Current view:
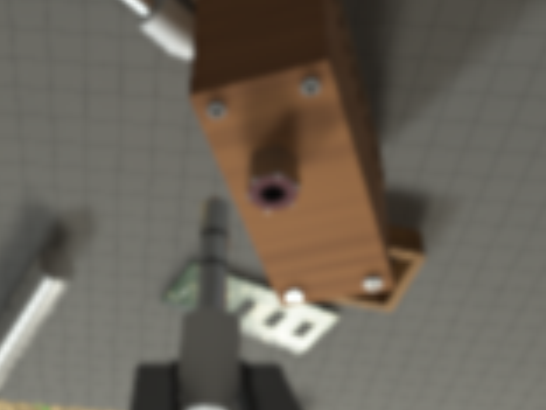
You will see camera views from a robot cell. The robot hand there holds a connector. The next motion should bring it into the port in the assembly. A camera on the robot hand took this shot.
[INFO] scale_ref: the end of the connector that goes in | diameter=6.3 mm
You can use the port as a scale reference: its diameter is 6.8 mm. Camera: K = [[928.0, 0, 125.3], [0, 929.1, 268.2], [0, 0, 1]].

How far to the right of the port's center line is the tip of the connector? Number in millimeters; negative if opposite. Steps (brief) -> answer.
Tip at (215, 202), port at (272, 193)
Gap along the axis ≈ 23.3 mm
Pushed straight in, it lands at (218, 133)
Its miss has a component of 55.2 px left
Scale that way ≈ 4.08 px/mm
Offset = 55.2 / 4.08 = 13.5 mm
Final answer: -13.5

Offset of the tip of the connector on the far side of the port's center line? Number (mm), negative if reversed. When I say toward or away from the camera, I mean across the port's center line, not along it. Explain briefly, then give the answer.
Tip at (215, 202), port at (272, 193)
Gap along the axis ≈ 23.3 mm
Pushed straight in, it lands at (218, 133)
Its miss has a component of 60.6 px to the near side
Scale that way ≈ 2.98 px/mm
Offset = 60.6 / 2.98 = 20.3 mm
Final answer: -20.3

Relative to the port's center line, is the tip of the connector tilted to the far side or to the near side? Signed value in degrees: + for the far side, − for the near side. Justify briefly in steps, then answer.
If it were straight, the connector would be seen about 45° from end-on
It's seen about 55° from end-on
Its back end leans 55 - 45 = 10° to the far side, so its tip points to the near side
Final answer: -10
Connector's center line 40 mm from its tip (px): (209, 365)
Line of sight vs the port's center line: 45°
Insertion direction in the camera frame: [0.09, -0.76, 0.64]
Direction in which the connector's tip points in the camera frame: [0.08, -0.86, 0.51]
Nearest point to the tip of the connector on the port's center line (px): (273, 263)
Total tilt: 10°
